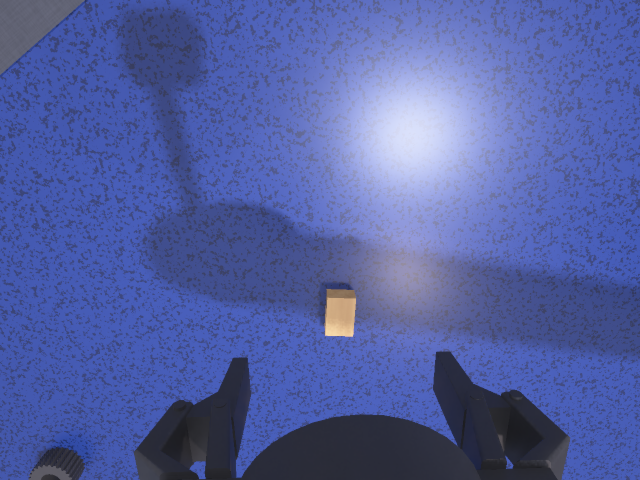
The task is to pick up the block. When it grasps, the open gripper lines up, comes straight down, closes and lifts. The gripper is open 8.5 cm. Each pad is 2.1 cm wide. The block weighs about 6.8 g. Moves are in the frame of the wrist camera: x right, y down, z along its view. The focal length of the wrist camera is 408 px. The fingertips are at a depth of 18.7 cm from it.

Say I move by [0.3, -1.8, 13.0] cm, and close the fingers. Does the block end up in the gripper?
Yes

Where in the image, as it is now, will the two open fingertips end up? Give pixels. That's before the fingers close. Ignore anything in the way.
[282, 297] and [391, 294]

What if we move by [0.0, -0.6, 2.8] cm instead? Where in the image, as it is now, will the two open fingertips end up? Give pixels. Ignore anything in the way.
[258, 346] and [419, 342]

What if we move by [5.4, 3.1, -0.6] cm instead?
[368, 450] and [558, 443]

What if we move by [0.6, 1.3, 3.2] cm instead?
[271, 380] and [428, 375]

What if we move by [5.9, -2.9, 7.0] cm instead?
[363, 293] and [497, 290]
